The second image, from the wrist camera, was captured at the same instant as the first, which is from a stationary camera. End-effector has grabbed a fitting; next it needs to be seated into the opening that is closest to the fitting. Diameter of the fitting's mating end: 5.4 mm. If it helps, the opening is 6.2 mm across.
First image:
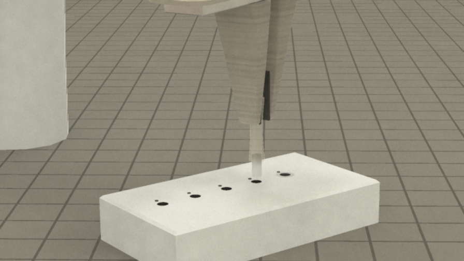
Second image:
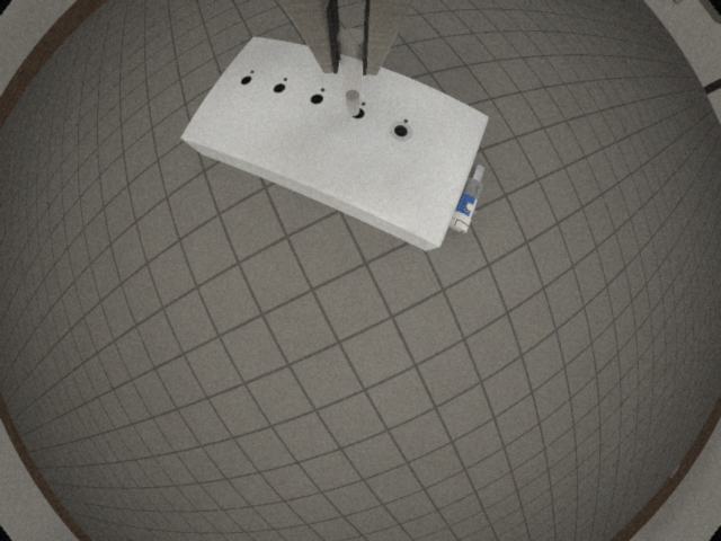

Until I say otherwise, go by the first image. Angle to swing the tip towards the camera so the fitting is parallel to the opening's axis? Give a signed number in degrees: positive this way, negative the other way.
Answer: 1
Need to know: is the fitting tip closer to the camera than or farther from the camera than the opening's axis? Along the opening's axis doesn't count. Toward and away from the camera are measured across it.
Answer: closer
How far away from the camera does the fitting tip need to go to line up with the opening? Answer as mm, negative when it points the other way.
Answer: 3
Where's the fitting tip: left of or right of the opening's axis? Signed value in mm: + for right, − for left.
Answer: 0
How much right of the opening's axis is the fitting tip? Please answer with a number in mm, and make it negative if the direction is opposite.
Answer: 0
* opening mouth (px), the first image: (256, 181)
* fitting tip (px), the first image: (256, 175)
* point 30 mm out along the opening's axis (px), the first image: (256, 129)
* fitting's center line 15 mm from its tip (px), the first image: (256, 150)
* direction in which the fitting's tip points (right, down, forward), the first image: [0.02, 0.96, 0.27]
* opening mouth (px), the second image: (357, 113)
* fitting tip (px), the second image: (352, 111)
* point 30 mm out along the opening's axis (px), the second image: (359, 70)
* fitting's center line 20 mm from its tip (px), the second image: (352, 83)
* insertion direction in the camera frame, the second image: [-0.02, 0.00, 1.00]
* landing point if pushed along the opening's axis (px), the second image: (352, 116)
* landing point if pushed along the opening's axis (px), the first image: (256, 183)
